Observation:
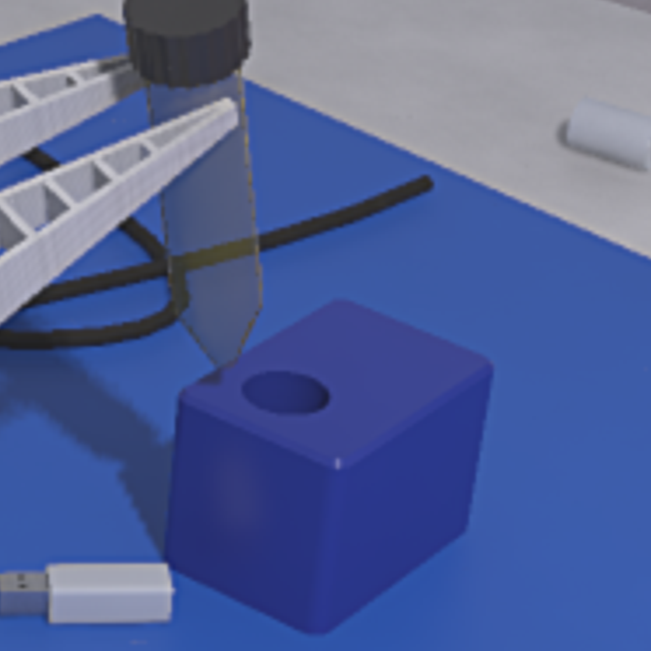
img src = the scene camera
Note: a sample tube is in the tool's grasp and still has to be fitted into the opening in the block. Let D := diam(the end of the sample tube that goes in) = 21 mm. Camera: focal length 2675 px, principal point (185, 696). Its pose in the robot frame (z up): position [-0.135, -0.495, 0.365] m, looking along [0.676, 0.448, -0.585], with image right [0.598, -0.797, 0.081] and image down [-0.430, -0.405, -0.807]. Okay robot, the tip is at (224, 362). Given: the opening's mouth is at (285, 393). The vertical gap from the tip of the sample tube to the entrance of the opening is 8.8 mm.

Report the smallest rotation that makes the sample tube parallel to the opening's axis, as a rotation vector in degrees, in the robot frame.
[0, 17, 0]
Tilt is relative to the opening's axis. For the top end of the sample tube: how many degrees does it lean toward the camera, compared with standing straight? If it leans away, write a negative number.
+15°
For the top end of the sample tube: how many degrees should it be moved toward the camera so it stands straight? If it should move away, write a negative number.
-15°
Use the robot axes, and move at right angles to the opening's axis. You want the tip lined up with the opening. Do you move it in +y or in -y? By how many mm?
-y, 10.6 mm
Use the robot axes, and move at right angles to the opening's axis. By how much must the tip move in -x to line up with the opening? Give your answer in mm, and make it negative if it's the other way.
-11.8
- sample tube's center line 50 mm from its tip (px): (206, 197)
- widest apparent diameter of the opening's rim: 89 px
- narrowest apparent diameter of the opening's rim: 43 px
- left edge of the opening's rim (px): (241, 388)
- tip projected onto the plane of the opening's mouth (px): (221, 394)
